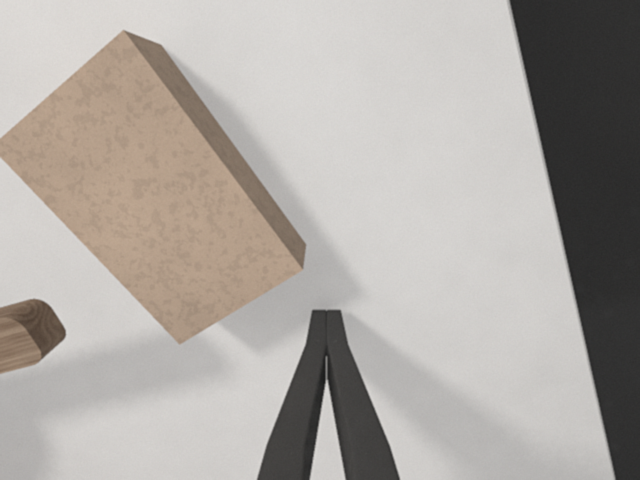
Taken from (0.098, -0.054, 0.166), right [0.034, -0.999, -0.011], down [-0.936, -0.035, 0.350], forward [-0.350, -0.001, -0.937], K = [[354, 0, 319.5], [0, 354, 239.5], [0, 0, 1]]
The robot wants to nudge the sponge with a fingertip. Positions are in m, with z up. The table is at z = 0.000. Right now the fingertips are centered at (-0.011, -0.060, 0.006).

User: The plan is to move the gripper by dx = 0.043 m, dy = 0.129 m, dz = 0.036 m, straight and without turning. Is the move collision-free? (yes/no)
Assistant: no

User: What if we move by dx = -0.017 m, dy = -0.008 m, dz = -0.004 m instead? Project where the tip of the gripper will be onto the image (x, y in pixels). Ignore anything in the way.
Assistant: (339, 348)

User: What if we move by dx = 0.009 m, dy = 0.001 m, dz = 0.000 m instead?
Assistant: (324, 312)

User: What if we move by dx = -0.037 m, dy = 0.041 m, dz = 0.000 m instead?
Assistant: (252, 378)
